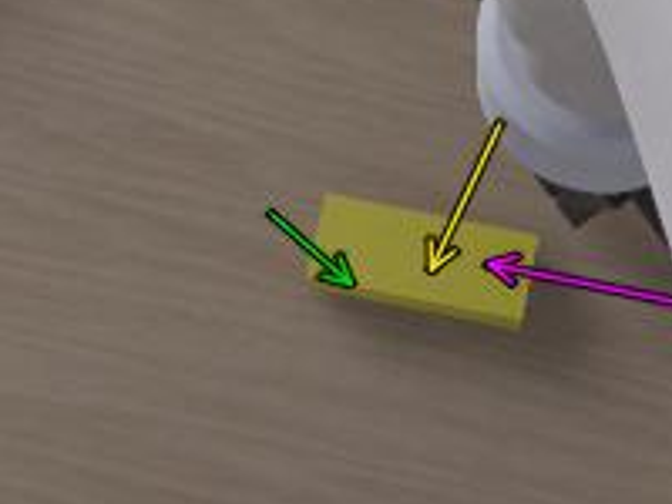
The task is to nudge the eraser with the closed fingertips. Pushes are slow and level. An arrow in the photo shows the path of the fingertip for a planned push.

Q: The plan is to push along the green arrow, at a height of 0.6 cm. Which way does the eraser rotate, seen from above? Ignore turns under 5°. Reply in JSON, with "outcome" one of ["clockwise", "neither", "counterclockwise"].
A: {"outcome": "counterclockwise"}
